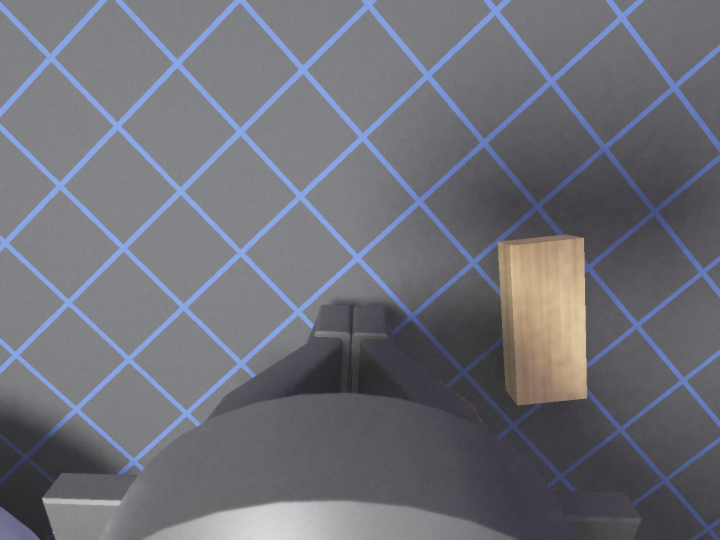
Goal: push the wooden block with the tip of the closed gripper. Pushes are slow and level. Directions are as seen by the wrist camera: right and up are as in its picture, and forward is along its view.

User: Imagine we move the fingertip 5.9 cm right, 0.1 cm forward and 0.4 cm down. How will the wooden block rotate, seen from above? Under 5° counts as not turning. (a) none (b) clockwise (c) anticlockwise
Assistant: c

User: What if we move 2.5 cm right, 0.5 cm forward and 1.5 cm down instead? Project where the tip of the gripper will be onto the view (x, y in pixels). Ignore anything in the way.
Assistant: (429, 383)

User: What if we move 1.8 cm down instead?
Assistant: (351, 397)

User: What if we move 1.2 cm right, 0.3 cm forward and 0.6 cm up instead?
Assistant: (388, 321)
